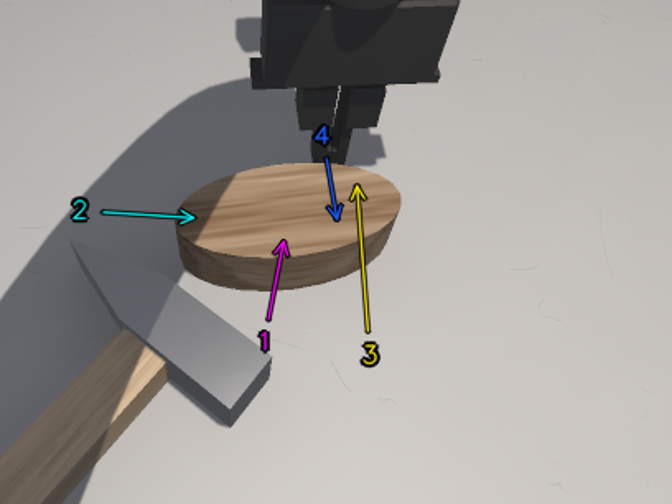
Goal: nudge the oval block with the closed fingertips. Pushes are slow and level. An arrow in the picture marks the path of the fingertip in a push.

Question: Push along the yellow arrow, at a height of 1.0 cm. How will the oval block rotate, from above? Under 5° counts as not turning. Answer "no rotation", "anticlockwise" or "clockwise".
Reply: anticlockwise
